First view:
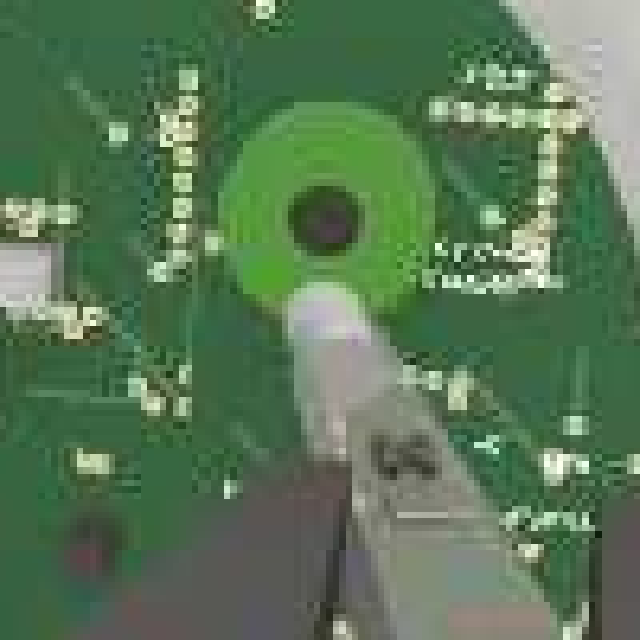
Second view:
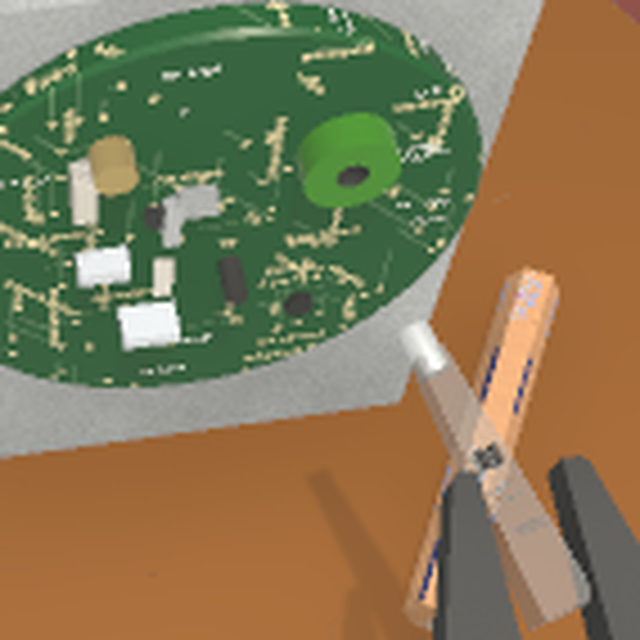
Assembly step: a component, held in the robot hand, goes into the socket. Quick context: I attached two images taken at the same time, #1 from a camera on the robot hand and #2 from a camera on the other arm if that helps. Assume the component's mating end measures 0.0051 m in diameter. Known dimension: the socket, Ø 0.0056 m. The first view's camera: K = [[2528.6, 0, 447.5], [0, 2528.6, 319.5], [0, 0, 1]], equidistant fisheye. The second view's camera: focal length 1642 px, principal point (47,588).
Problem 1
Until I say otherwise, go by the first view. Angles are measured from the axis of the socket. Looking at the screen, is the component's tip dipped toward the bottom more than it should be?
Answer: No
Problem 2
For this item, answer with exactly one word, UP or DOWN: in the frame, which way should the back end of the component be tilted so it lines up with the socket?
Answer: UP
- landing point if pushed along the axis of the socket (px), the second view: (367,174)
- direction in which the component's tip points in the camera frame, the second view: [-0.42, -0.89, 0.18]
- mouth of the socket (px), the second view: (353,176)
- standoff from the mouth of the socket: 30.6 mm
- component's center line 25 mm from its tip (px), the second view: (485,467)
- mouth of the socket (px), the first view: (325,220)
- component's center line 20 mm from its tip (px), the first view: (383,470)
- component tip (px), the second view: (412,328)
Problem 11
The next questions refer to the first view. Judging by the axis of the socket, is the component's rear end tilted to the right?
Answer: yes
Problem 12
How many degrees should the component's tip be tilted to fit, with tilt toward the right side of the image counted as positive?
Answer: 15°
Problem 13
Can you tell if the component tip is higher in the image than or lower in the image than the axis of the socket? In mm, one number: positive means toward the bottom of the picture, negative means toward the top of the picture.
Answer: 0.1
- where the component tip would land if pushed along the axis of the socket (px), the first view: (358,221)
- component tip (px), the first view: (321,315)
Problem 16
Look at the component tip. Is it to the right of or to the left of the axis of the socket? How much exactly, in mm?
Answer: 2.5 mm right
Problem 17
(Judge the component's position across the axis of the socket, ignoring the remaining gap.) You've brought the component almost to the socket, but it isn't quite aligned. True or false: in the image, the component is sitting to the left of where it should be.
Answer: False
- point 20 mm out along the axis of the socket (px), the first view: (298,277)
